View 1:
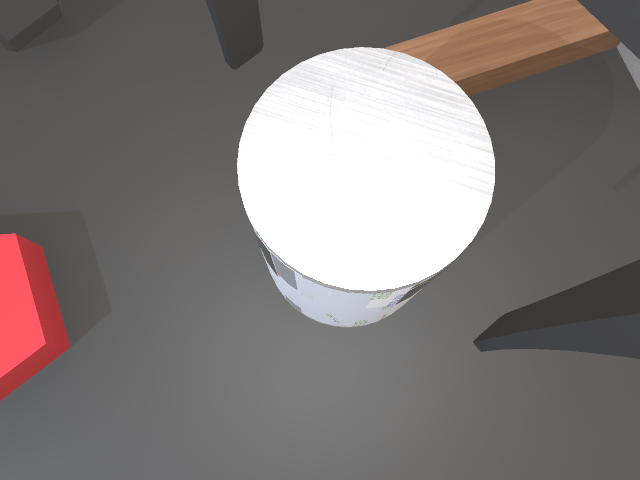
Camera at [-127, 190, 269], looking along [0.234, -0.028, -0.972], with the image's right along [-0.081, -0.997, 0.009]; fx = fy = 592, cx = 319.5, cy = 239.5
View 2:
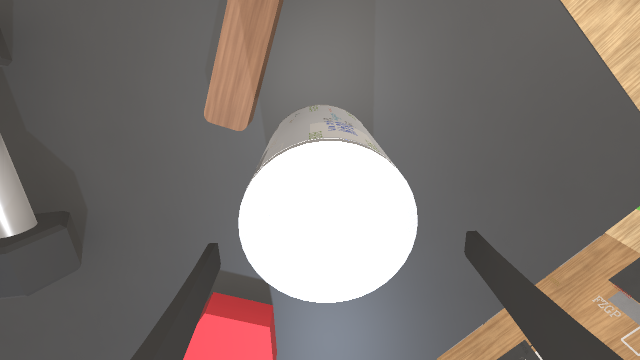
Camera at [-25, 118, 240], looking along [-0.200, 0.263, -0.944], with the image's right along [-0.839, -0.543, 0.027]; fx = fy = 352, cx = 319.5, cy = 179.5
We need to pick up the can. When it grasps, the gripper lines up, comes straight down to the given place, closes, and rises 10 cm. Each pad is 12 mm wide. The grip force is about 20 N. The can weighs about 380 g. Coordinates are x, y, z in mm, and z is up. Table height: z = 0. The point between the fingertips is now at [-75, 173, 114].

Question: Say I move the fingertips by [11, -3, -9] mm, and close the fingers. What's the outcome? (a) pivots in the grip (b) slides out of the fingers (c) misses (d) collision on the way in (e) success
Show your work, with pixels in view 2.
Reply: Open fingertips: [205, 225] and [441, 214]
Their height above the table: 104 mm
Way in: clear.
The fingers overlap it by 6 mm from their tips.
Width at the pads: 73 mm
Once gripped, the pads press on it head-on.
Weight: about 380 g
Center of mass: [323, 183], 1 mm horizontally from the middle of where it's gripped
The pads can hold that.
Answer: e
